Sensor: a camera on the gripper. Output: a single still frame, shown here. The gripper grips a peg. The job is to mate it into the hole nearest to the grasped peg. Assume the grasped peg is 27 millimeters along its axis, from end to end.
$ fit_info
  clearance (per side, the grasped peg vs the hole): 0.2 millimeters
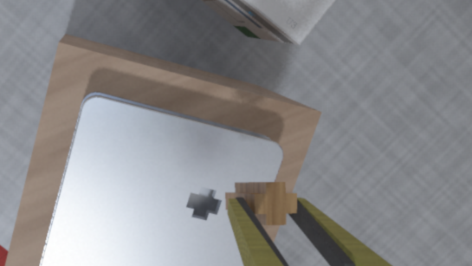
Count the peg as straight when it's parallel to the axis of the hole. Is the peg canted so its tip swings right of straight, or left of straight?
Left
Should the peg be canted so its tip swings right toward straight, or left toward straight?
Right
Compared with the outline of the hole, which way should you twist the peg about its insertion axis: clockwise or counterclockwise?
Twist it clockwise.
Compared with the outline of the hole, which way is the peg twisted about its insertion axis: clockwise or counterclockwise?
It's twisted counterclockwise.
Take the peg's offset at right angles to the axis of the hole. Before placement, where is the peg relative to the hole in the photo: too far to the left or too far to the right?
It's too far to the right.
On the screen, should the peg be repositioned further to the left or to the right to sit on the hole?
It should be repositioned further to the left.
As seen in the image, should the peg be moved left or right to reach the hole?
Left
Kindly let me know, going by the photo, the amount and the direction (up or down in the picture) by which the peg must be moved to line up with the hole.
Down, 11 mm
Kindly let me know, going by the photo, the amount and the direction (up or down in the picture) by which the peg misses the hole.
Up, 11 mm
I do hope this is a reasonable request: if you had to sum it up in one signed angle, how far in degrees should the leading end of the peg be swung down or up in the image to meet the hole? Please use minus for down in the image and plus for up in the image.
+16°
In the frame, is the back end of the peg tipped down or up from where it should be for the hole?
up
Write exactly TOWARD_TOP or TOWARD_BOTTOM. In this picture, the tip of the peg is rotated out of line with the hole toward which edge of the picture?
TOWARD_BOTTOM
